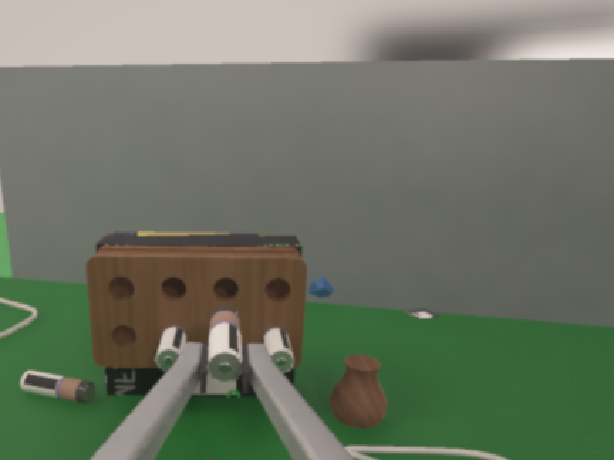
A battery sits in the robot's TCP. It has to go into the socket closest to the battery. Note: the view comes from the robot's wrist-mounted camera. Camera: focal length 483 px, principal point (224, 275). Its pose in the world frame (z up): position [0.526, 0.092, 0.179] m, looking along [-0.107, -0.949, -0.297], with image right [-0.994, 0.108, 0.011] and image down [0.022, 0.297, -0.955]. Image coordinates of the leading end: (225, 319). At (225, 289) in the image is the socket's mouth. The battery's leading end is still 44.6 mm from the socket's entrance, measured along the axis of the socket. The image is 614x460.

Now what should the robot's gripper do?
It's lined up and straight, so slide it straight in.
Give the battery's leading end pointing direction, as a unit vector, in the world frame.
[-0.11, -0.99, 0.00]
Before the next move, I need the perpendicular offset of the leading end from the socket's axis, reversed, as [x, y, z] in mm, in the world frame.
[-0.1, 0.0, 0.0]
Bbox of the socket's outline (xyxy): [213, 277, 238, 301]
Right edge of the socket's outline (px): (238, 290)
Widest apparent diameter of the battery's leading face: 29 px
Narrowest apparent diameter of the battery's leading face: 26 px
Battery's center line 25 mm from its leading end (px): (225, 340)
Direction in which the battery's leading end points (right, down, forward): [0.00, -0.30, 0.95]
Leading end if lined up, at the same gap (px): (225, 319)
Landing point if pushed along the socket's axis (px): (225, 289)
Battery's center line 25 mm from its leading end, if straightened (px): (224, 340)
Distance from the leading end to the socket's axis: 0.1 mm
